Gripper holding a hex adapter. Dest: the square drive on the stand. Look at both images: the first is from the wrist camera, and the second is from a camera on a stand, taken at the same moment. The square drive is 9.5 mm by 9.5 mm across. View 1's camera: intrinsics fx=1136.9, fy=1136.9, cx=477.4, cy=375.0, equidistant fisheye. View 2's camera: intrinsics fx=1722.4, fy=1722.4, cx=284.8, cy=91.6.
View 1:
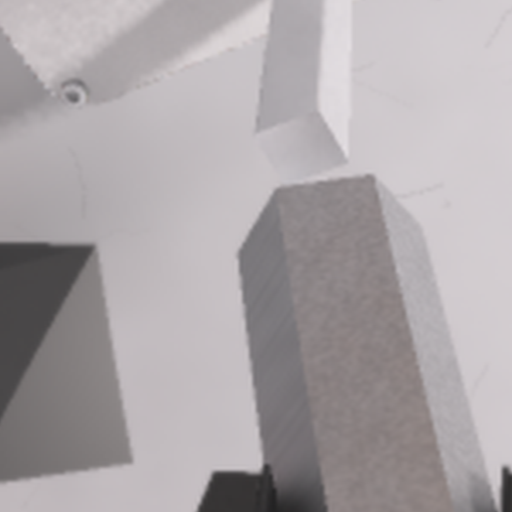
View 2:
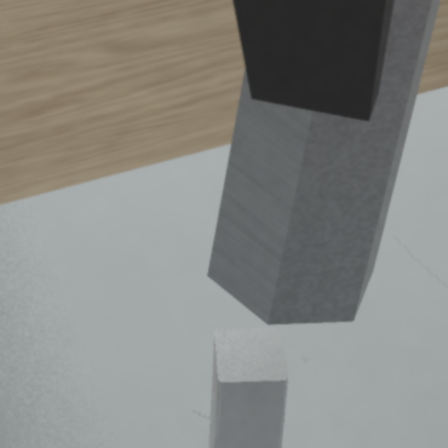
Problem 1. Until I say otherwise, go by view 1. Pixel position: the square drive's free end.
[301, 148]
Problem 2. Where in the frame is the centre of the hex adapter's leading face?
[329, 237]
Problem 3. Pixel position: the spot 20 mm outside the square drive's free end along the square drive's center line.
[294, 254]
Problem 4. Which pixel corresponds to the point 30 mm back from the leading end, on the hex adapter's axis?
[368, 437]
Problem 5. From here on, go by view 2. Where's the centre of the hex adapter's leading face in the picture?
[291, 275]
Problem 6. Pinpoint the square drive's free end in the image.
[251, 354]
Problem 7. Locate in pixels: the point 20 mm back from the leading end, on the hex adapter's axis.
[317, 152]
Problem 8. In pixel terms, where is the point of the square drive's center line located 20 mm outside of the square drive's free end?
[258, 250]
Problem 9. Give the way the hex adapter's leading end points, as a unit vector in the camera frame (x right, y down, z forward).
[-0.17, 0.83, 0.53]
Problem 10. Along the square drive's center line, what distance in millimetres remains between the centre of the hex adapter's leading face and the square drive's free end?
13 mm
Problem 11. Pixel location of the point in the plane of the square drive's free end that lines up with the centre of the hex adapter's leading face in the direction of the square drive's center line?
[285, 341]
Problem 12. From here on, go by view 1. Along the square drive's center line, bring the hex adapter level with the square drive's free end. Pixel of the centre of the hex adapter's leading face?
[331, 170]
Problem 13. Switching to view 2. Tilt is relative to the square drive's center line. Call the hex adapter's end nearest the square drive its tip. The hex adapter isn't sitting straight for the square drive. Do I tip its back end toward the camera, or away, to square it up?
Toward
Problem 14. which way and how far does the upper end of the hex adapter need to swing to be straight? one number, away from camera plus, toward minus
-8°
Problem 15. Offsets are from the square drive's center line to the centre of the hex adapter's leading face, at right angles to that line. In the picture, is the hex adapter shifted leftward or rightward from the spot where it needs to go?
It's shifted rightward.
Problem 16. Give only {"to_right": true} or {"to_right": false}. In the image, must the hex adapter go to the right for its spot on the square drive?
{"to_right": false}
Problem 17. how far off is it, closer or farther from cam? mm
farther, 3 mm
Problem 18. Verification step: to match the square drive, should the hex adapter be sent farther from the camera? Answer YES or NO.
NO
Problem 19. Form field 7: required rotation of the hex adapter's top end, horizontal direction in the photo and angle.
Left, 6°
